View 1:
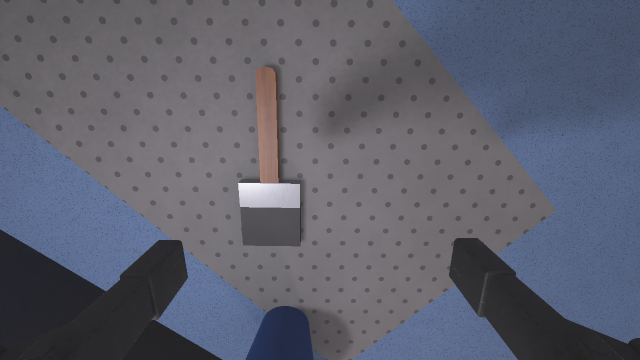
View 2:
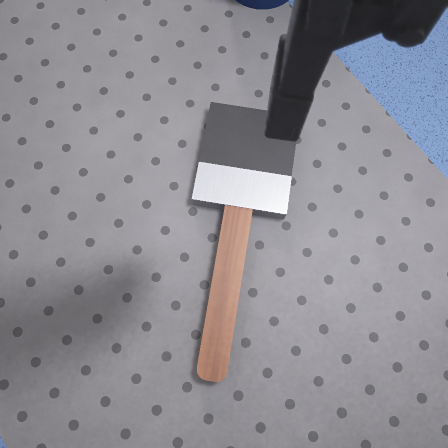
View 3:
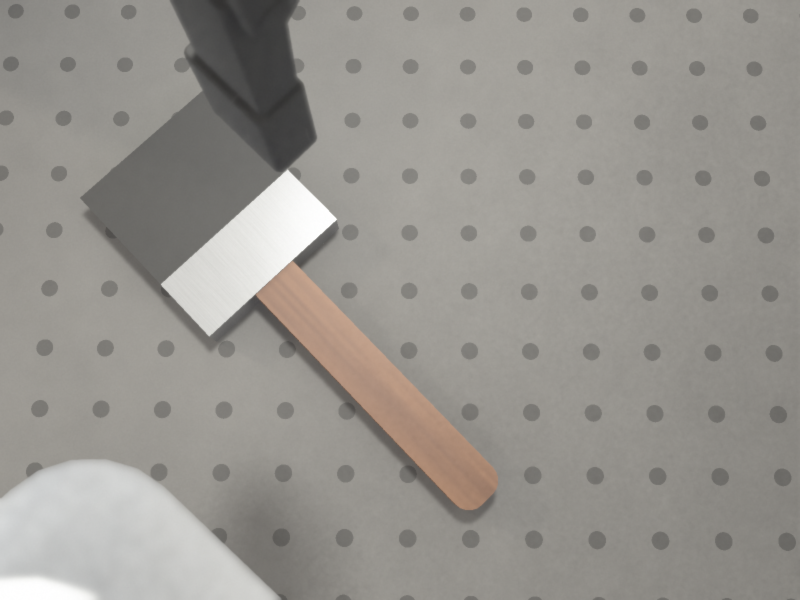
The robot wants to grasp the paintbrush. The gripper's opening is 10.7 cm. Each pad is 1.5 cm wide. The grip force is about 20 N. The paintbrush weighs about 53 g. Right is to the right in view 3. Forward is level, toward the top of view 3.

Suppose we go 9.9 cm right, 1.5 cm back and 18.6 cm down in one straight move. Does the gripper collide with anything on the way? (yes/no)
yes
